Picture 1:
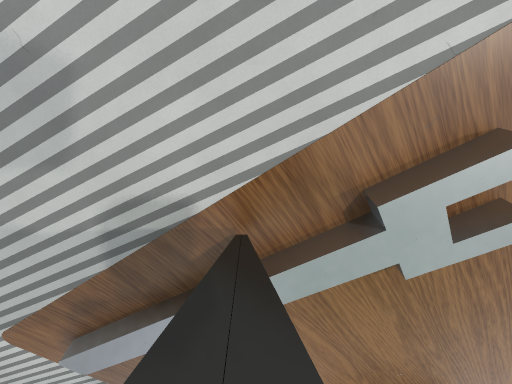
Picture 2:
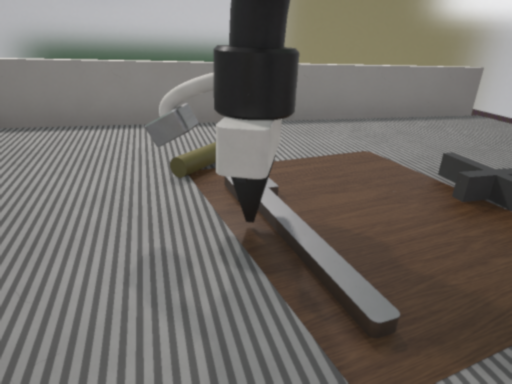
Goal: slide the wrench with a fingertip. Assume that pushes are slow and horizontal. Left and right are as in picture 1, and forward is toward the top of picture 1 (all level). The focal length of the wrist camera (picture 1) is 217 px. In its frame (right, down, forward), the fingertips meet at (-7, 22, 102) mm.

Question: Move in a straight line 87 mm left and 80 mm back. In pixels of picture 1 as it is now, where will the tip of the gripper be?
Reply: (112, 332)

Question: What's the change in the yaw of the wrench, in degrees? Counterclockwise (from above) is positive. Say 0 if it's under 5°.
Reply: 0
